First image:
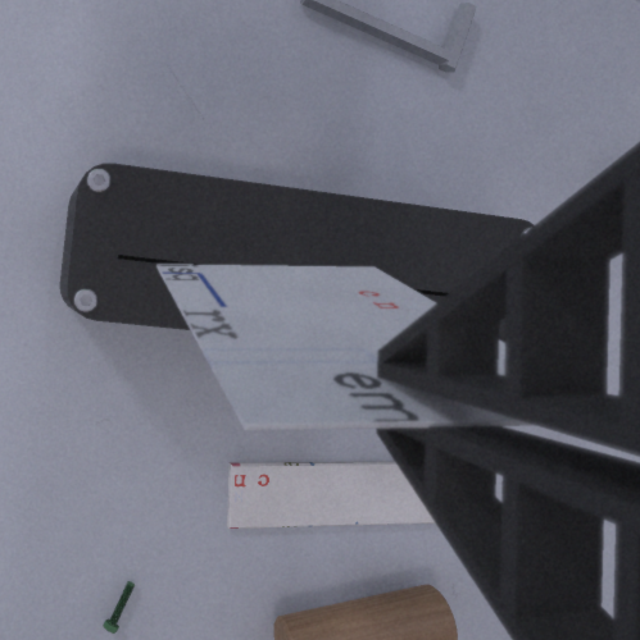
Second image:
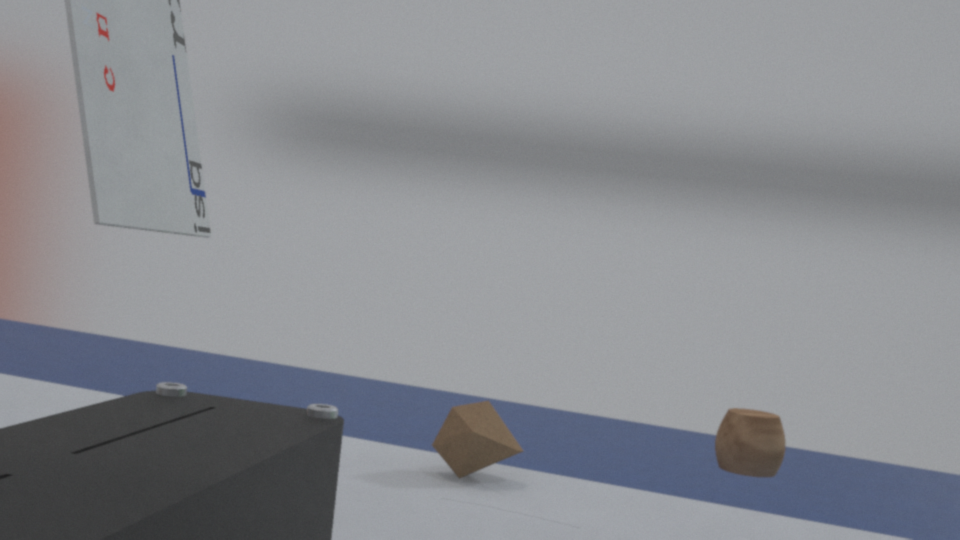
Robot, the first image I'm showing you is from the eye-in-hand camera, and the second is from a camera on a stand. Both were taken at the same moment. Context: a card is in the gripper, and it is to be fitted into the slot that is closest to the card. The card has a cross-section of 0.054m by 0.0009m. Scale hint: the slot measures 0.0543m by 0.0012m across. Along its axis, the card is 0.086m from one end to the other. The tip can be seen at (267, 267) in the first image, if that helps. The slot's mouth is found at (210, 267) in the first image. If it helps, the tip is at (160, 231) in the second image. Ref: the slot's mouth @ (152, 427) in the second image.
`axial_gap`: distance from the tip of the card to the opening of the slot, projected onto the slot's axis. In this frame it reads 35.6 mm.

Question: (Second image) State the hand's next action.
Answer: Swing the card's rear end 12.8 degrees right and 7.4 degrees closer to the camera, pivoting on its tip. Roll it 6.0 degrees clockwise, as seen from its rear end. Shift the card 1.9 mm right and 4.6 mm farther from the camera. Then push it straight in.
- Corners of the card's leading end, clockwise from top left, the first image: (162, 264), (369, 266), (368, 270), (162, 267)
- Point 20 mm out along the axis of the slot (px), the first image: (230, 266)
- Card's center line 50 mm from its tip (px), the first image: (344, 334)
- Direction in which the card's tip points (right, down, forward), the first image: [-0.12, -0.27, 0.96]
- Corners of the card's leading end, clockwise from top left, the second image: (97, 224), (103, 224), (209, 237), (204, 237)
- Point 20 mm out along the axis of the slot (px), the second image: (163, 317)
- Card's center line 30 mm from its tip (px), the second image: (137, 63)
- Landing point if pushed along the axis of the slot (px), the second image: (140, 431)
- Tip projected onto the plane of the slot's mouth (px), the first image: (227, 268)
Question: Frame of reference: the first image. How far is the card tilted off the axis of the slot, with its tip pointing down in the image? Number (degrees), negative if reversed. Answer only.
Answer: -14.4
